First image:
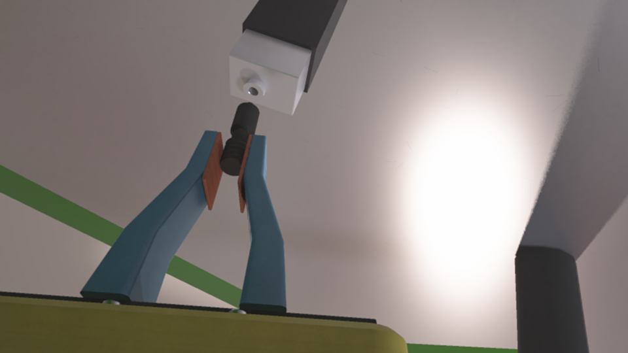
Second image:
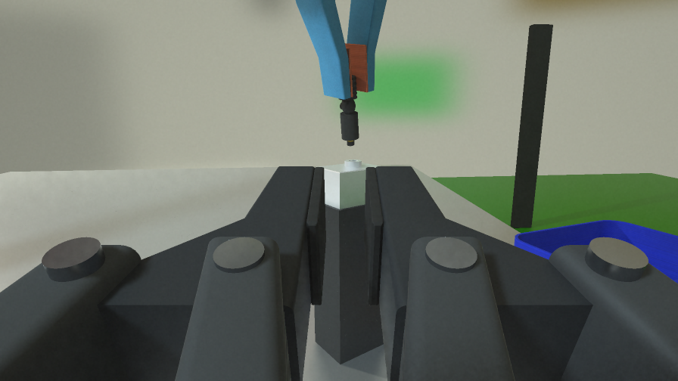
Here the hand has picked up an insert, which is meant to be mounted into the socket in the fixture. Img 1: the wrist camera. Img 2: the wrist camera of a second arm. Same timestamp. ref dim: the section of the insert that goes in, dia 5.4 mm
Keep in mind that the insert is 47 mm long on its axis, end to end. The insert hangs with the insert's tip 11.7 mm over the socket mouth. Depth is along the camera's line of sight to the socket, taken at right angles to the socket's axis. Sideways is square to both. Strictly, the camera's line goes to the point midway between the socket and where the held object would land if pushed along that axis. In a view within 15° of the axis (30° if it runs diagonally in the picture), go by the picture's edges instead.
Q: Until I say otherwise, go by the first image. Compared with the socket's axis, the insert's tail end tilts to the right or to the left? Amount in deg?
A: right, 8°
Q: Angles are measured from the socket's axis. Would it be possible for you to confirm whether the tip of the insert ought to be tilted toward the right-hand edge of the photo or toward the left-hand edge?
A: It ought to be tilted toward the right-hand edge.
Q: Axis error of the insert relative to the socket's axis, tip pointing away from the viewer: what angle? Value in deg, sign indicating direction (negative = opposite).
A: 14
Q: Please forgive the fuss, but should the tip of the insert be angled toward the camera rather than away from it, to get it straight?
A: Yes
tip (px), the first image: [249, 106]
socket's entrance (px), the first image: [253, 91]
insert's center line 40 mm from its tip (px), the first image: [235, 156]
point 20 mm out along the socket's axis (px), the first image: [239, 116]
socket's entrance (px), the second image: [353, 160]
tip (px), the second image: [350, 144]
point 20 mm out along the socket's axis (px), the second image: [353, 132]
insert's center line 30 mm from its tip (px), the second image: [348, 103]
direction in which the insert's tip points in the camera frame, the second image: [0.06, 0.88, 0.48]
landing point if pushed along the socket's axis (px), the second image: [350, 161]
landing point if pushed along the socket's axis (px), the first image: [257, 92]
